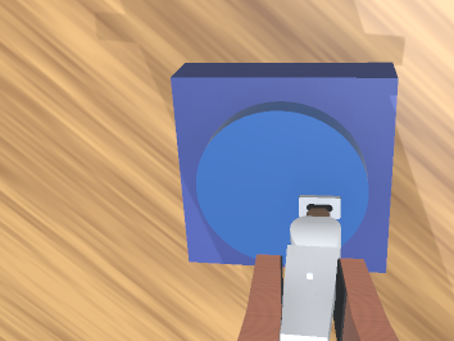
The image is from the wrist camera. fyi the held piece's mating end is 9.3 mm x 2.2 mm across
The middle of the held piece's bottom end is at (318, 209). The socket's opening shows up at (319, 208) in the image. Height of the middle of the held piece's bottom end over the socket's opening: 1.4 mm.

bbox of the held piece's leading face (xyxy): [310, 208, 326, 211]
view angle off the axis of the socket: 30.3°
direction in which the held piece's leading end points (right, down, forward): [0.18, -0.45, 0.88]
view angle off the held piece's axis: 35.3°
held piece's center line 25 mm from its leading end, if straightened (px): (316, 245)
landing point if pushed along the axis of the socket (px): (318, 208)
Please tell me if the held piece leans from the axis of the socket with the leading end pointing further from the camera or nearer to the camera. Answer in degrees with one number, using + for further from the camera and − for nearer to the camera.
-4.7
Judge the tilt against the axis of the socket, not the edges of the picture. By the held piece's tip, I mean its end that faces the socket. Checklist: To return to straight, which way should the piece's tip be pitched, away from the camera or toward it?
The tip should be pitched 4.7° away from the camera.
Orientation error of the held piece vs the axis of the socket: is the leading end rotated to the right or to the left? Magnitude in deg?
1.7° right
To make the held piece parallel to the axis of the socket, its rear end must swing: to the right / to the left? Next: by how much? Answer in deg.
1.7° right
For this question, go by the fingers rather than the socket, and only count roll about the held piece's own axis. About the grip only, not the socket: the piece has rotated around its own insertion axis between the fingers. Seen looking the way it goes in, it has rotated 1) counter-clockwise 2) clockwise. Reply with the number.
1
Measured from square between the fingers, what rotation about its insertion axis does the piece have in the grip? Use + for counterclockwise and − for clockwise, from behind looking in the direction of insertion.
6.0°
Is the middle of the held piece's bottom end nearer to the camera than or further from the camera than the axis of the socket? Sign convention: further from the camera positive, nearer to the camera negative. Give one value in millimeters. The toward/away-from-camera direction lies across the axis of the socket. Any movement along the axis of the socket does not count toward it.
0.0
